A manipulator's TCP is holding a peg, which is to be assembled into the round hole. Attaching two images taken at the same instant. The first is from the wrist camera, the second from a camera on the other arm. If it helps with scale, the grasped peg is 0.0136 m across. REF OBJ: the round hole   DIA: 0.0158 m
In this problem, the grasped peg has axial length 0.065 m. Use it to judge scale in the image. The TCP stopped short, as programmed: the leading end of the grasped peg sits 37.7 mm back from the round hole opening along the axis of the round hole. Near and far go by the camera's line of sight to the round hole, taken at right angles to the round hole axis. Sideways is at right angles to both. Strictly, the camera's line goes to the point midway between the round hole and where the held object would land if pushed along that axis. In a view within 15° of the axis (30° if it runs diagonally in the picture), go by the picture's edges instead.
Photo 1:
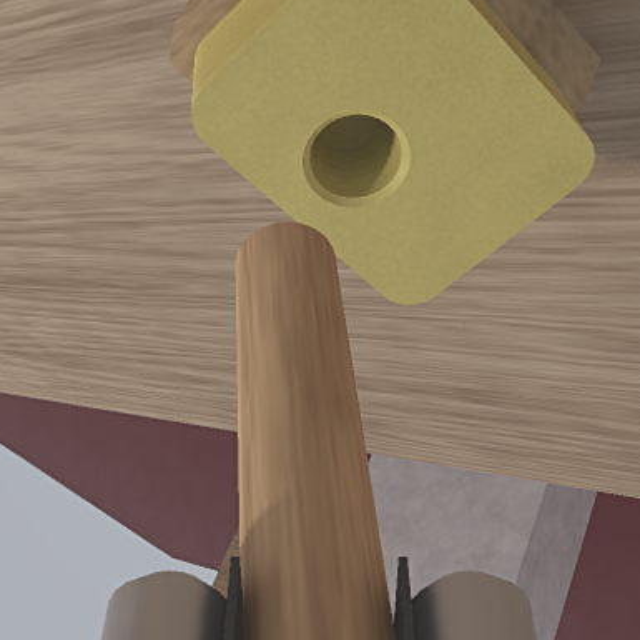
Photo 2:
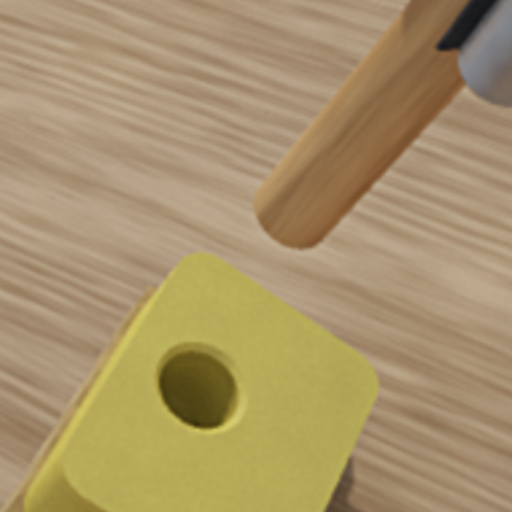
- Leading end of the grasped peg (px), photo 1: (285, 264)
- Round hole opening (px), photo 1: (356, 160)
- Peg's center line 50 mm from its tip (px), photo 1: (311, 559)
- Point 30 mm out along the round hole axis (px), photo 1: (378, 260)
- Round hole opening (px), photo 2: (202, 387)
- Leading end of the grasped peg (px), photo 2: (291, 214)
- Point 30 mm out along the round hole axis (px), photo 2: (273, 311)
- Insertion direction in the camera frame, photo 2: [-0.46, 0.42, 0.78]
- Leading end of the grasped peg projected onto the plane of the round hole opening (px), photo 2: (202, 317)
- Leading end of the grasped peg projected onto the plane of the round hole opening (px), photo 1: (274, 136)
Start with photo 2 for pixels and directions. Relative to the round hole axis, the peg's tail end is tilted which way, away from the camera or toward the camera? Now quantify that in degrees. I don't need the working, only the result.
0°
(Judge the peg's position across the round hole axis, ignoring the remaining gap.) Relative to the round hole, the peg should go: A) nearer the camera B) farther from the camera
A
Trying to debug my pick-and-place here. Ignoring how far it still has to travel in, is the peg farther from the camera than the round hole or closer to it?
Farther
